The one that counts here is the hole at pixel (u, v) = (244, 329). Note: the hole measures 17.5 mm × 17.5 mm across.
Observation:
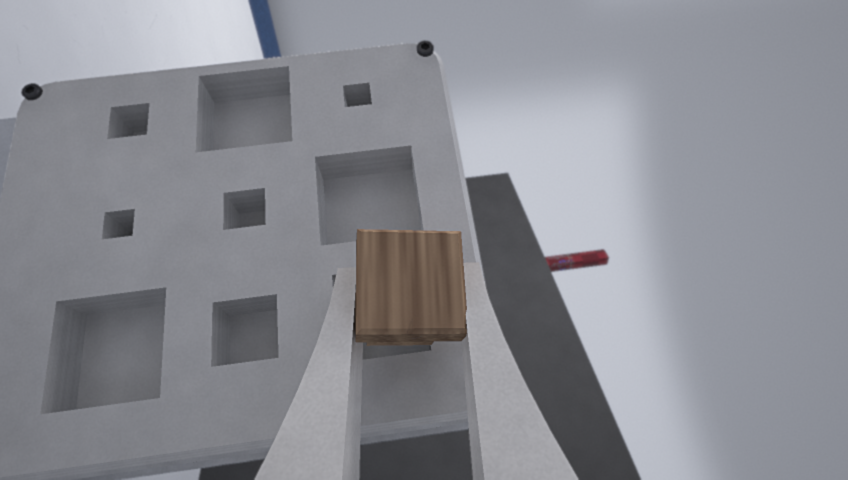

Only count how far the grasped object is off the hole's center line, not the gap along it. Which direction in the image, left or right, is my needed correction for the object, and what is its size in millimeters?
Left, 41.0 mm
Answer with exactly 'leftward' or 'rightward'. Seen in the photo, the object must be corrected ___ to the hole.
leftward
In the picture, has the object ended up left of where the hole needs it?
No
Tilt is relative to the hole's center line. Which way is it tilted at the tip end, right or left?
left
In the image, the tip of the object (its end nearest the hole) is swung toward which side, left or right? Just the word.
left
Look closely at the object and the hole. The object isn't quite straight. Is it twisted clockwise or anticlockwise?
clockwise
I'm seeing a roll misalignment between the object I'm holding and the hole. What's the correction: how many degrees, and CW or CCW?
5° CCW
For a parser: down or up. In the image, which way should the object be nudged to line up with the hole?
down
